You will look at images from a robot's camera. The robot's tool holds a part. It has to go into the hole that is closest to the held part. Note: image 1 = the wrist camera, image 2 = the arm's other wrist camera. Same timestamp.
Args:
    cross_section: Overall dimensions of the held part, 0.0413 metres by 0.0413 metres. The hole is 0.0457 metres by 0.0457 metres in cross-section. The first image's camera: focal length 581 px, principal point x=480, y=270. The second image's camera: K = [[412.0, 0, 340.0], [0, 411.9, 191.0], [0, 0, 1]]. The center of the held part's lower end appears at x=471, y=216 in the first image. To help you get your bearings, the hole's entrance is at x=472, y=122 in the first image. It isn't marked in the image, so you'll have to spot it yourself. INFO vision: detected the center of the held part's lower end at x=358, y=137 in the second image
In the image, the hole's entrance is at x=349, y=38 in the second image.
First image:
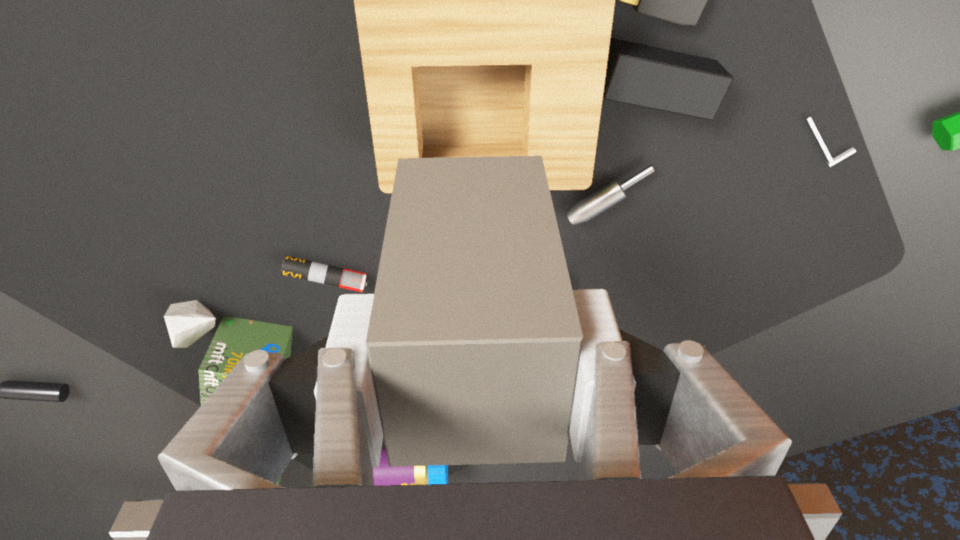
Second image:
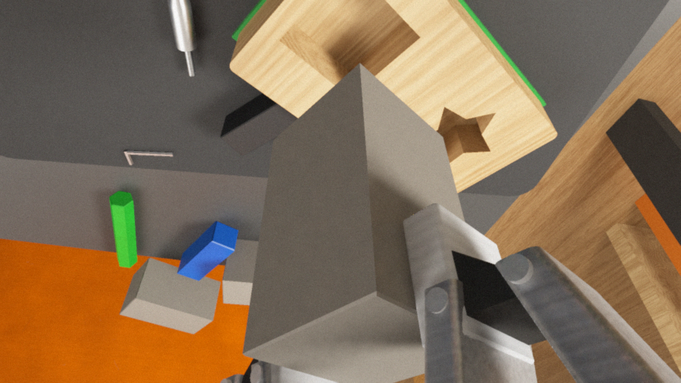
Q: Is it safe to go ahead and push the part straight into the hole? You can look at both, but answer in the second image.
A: Yes. It's lined up and straight, so slide it straight in.
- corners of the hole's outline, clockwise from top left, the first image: x=411, y=66, x=531, y=64, x=526, y=171, x=419, y=173
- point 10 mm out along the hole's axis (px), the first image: x=472, y=133
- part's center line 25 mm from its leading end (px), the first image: x=472, y=266
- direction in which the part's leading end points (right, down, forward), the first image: [-0.03, -0.63, 0.78]
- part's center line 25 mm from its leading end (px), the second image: x=361, y=192
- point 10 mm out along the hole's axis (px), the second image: x=350, y=50
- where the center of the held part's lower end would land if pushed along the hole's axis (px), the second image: x=352, y=37
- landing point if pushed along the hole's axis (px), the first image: x=469, y=121
